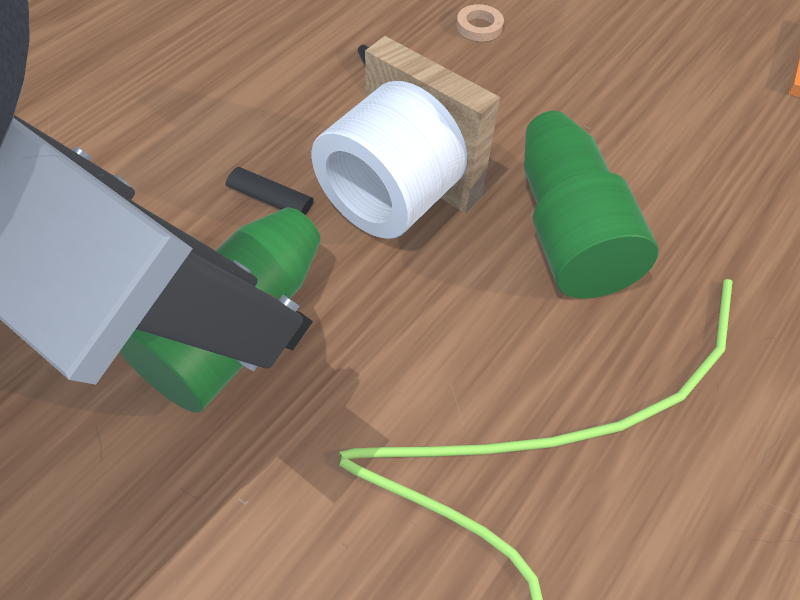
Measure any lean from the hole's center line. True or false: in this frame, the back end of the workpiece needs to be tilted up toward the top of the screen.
True
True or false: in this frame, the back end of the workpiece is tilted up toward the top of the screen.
False
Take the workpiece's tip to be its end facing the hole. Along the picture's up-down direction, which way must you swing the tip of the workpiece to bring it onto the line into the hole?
Downward
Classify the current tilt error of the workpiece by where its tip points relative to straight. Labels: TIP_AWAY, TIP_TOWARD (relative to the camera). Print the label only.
TIP_AWAY
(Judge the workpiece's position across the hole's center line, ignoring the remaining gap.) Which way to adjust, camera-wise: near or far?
Near.
